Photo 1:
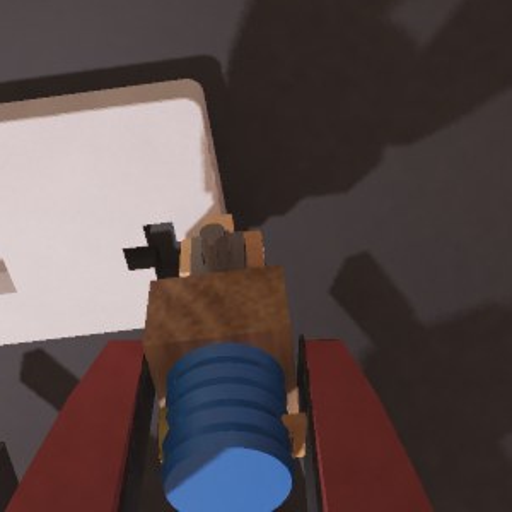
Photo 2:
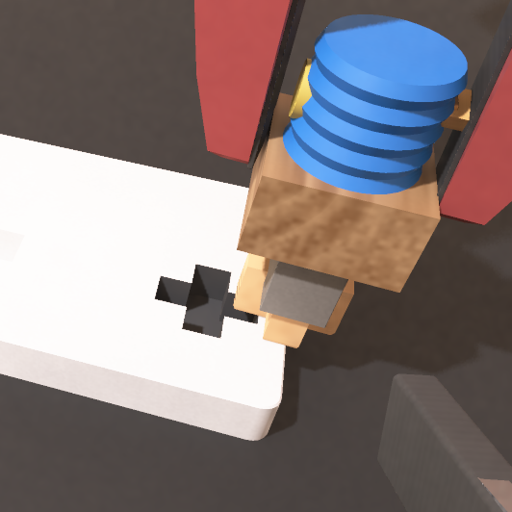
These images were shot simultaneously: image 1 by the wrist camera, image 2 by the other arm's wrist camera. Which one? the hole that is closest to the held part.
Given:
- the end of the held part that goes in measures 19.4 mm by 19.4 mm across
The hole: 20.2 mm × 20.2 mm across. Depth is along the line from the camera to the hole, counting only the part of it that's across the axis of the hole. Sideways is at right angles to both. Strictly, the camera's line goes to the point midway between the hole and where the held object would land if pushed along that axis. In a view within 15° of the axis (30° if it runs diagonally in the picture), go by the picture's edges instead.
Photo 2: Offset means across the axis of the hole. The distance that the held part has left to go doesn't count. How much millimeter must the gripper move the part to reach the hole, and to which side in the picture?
14.3 mm to the left
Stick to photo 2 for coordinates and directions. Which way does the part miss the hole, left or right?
right
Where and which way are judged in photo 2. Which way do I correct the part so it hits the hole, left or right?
left
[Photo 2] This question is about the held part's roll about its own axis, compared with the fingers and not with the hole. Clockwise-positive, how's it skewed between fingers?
-6.7°
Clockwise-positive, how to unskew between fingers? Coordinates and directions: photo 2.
+6.7°
